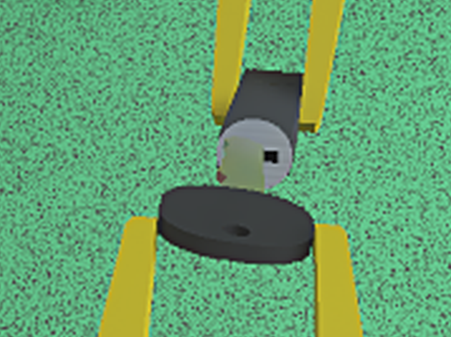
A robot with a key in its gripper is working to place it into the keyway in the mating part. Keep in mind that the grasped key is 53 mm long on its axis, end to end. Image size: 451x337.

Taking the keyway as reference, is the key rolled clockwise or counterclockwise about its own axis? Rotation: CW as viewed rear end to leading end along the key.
clockwise
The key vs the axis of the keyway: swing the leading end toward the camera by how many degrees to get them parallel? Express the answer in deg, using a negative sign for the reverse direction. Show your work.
If it were straight, the key would be seen about 23° from end-on
It's seen about 16° from end-on
Its rear end leans 23 - 16 = 7° toward the camera, so its leading end points away from the camera
Answer: 7
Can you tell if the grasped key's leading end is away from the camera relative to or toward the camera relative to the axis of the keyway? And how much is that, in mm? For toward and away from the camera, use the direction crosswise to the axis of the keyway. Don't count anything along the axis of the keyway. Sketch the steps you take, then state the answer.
Leading end at (239, 141), keyway at (254, 155)
Gap along the axis ≈ 3.6 mm
Pushed straight in, it lands at (241, 134)
Its miss has a component of 16.1 px toward the camera
Scale that way ≈ 4.94 px/mm
Offset = 16.1 / 4.94 = 3.3 mm
Answer: 3.3 mm toward
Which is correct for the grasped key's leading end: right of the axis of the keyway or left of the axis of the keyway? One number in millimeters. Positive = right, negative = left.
-3.5
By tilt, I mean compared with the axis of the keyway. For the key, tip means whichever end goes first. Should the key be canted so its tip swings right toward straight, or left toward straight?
Right
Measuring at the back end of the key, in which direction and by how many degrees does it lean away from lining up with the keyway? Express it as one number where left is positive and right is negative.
-5°
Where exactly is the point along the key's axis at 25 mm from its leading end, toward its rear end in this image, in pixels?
(237, 185)
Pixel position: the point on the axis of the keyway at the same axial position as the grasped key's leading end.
(252, 162)
